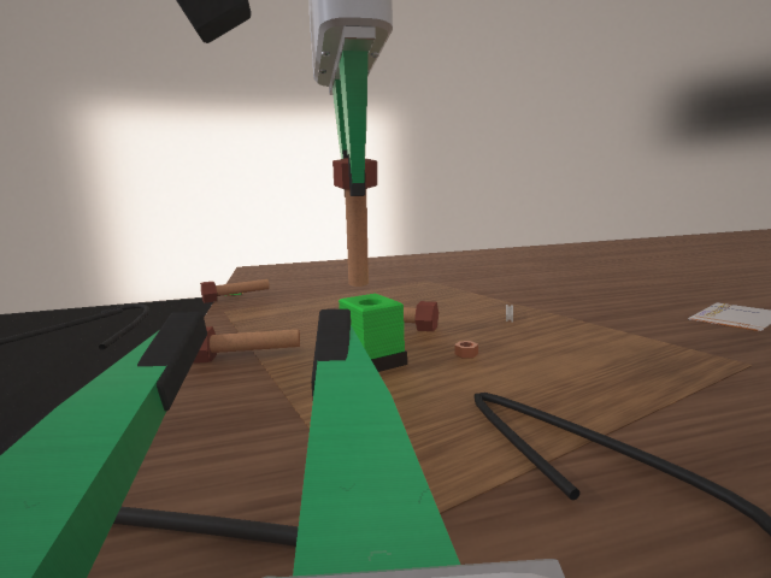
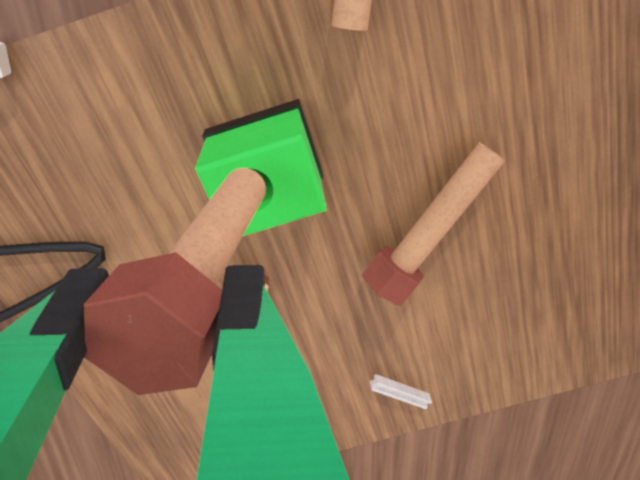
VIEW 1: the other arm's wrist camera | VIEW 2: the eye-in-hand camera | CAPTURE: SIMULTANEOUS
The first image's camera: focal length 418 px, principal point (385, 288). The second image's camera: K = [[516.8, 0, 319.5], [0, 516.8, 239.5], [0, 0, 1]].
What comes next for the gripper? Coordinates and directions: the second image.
Swing the held cylinder's rear end 11 deg right, pivoting on its tip. Shift the held cylinder 0.002 m right and 0.008 m away from the camera. Then push it straight in.
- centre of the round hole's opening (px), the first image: (370, 302)
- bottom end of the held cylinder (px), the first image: (358, 282)
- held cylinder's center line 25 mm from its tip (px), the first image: (357, 250)
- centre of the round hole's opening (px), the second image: (249, 190)
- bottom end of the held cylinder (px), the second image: (245, 187)
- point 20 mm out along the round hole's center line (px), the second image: (246, 213)
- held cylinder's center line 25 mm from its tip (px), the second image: (225, 218)
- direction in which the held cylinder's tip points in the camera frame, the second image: [0.13, -0.48, 0.87]
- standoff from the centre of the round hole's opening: 0.016 m
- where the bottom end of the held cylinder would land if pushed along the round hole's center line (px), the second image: (247, 171)
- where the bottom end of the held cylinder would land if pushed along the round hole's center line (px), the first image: (359, 303)
